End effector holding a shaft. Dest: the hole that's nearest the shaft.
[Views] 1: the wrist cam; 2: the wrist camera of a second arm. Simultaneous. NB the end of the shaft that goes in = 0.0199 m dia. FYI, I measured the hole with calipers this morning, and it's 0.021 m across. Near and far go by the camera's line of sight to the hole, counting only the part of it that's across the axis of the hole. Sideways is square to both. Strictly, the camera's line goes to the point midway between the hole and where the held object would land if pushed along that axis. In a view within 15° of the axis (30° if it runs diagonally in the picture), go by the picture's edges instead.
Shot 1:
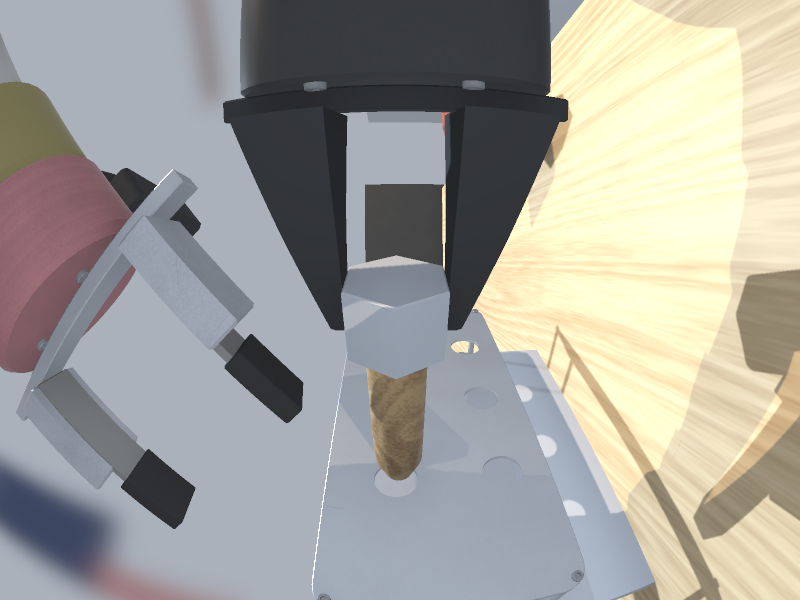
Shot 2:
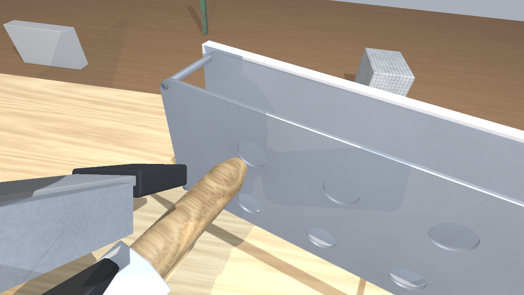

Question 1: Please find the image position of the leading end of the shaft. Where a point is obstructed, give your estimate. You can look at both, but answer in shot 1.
[398, 469]
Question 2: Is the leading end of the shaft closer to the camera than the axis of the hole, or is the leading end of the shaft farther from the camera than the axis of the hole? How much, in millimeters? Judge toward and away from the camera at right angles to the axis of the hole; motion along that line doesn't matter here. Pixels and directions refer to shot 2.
2.0 mm farther
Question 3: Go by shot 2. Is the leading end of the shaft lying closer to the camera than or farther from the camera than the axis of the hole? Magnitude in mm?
2.0 mm farther
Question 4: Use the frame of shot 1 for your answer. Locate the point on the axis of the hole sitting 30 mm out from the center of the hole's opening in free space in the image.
[395, 438]
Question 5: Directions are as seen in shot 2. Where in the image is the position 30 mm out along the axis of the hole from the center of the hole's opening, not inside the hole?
[224, 187]
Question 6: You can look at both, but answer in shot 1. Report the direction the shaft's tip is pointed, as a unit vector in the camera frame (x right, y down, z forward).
[0.01, 0.86, 0.50]
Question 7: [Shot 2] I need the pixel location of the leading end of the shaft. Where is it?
[239, 165]
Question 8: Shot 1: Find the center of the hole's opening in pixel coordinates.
[396, 478]
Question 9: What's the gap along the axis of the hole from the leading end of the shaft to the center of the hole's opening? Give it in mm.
11.0 mm
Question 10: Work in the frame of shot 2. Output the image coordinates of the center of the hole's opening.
[251, 154]
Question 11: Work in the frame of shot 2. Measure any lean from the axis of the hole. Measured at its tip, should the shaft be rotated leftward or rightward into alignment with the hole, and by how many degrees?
Leftward, 4°
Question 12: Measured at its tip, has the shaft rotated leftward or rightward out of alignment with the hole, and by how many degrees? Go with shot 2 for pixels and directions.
Rightward, 4°
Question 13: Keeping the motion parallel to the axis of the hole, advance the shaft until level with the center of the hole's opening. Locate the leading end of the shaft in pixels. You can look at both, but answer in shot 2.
[248, 154]
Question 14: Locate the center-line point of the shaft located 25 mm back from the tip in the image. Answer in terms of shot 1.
[398, 436]
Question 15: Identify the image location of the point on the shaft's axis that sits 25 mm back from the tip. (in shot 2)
[212, 193]
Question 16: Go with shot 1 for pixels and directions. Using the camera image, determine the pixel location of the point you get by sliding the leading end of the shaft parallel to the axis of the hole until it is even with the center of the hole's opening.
[398, 482]
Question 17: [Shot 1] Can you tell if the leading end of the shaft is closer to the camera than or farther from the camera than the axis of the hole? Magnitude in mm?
2.3 mm closer
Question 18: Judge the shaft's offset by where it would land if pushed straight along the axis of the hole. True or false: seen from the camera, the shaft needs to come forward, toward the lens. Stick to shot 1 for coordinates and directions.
False
